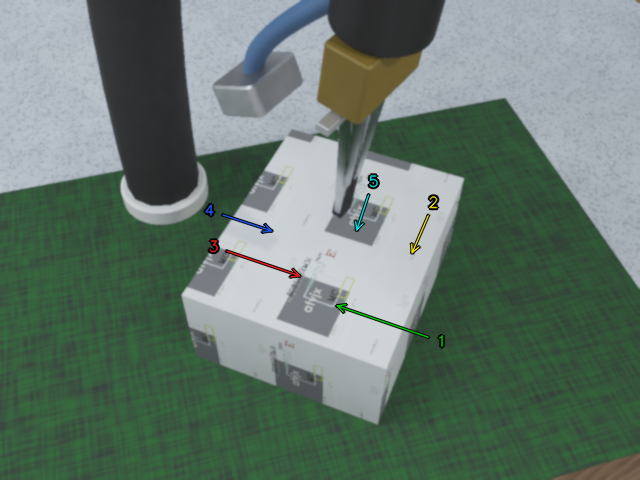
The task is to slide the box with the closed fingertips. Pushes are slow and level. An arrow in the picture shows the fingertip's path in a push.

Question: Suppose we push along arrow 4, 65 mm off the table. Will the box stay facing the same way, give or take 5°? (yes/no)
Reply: yes
